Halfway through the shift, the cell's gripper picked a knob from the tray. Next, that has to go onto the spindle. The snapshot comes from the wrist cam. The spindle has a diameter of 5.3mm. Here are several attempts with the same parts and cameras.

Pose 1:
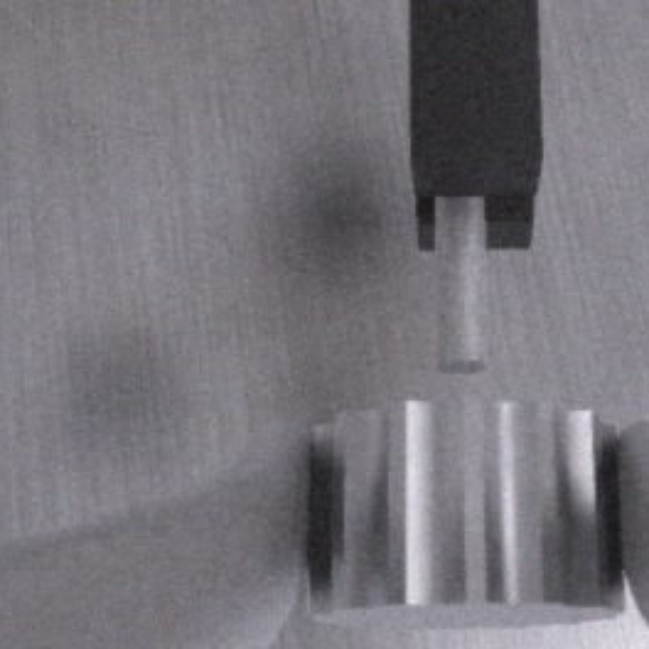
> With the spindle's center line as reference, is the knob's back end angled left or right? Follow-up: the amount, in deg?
0°

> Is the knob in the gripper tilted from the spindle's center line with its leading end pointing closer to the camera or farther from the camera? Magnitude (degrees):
0°

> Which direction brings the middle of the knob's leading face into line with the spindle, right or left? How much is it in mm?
0 mm
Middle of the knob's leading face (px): [463, 435]
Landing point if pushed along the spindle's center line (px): [461, 367]
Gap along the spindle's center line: 7 mm

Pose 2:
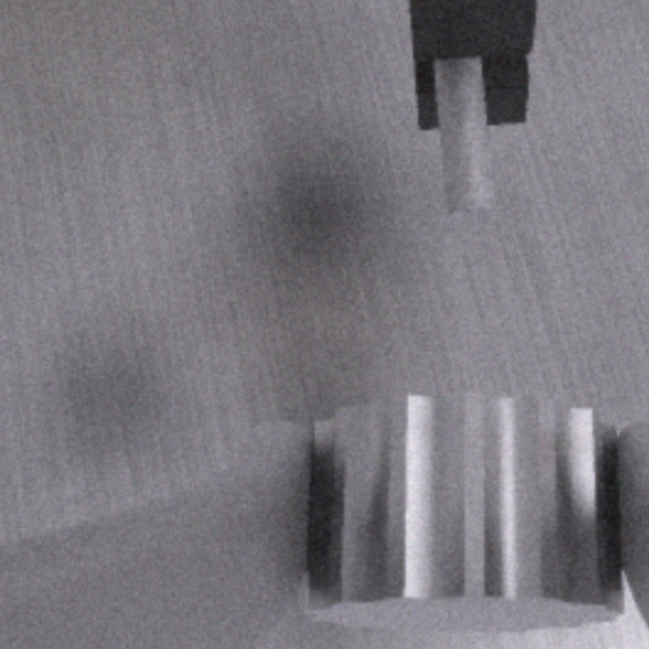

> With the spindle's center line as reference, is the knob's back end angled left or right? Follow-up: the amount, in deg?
5° left

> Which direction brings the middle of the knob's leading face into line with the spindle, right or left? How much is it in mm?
3 mm right
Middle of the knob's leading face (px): [464, 434]
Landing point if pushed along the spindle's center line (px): [446, 223]
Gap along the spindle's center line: 24 mm

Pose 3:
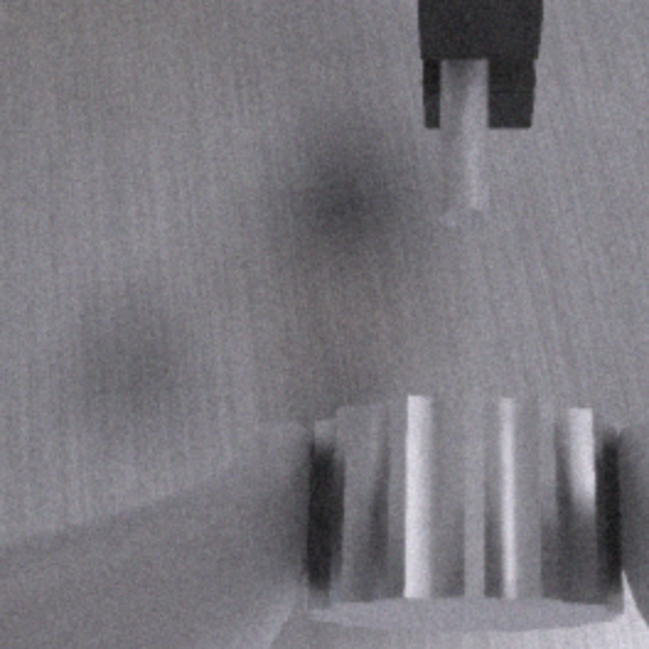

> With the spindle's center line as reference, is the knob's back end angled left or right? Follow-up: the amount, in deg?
0°

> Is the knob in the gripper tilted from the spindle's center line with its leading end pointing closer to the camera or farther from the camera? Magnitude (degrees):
0°

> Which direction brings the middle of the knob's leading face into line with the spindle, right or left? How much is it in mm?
0 mm
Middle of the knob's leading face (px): [464, 434]
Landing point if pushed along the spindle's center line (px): [464, 218]
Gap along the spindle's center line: 24 mm

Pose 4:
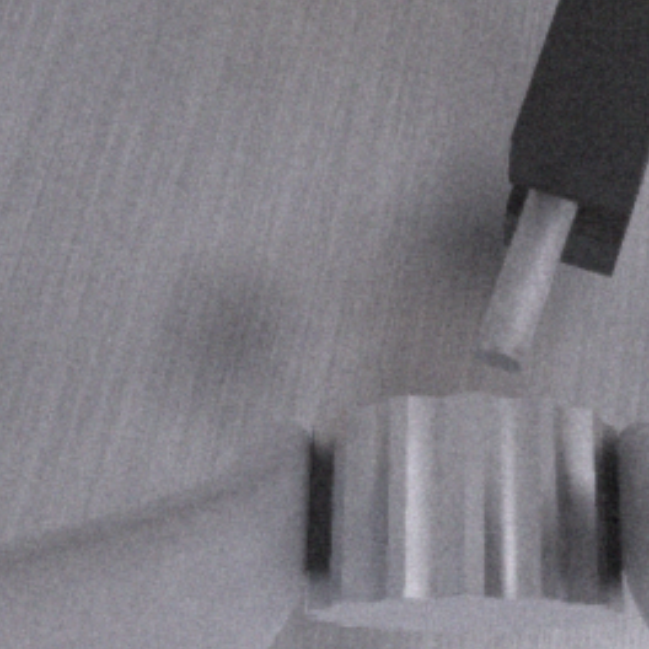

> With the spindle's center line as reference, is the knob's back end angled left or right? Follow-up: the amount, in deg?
19° right

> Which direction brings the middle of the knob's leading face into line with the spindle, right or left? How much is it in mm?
1 mm right
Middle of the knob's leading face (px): [464, 434]
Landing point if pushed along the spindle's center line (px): [486, 370]
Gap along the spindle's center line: 7 mm

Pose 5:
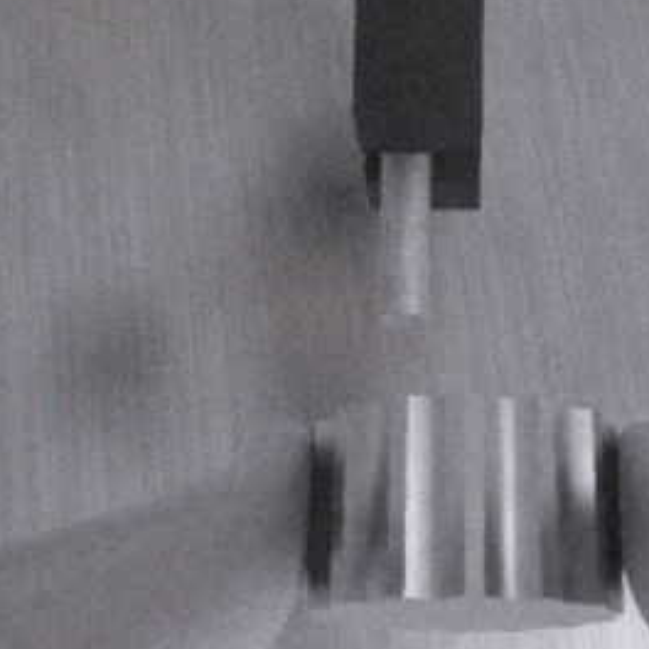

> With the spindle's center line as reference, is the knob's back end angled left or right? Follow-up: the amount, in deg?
1° right

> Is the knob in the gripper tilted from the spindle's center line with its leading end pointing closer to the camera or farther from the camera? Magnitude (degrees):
2° farther

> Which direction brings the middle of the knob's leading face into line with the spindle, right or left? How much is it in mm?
7 mm left
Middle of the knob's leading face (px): [464, 434]
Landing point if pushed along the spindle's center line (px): [465, 320]
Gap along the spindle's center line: 12 mm

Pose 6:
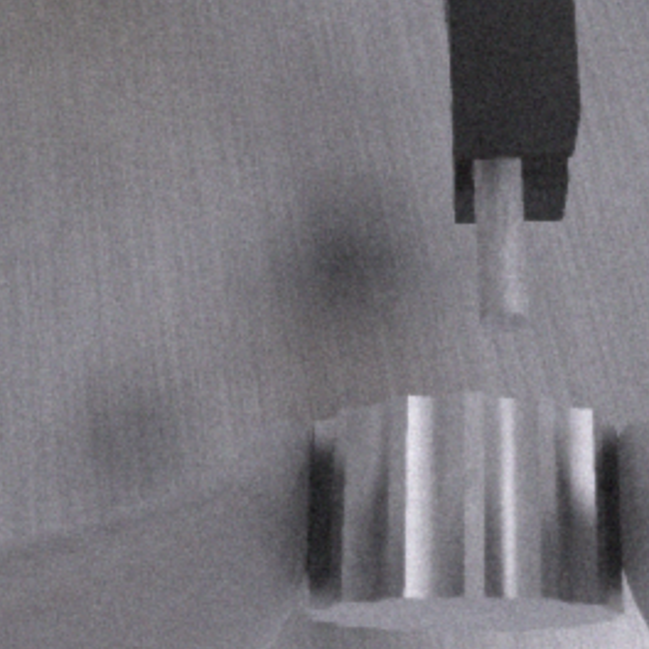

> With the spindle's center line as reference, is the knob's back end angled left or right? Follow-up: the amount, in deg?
2° left

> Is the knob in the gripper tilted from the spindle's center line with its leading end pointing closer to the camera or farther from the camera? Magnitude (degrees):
2° closer

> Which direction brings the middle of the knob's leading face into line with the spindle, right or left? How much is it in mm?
5 mm right
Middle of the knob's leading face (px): [464, 434]
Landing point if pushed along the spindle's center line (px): [460, 321]
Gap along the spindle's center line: 12 mm
